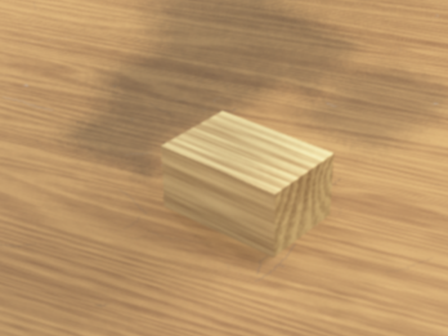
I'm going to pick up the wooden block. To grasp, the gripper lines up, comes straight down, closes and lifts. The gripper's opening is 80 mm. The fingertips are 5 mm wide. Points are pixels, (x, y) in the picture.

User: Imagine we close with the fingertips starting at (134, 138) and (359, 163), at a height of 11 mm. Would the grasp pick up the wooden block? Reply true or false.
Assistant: false
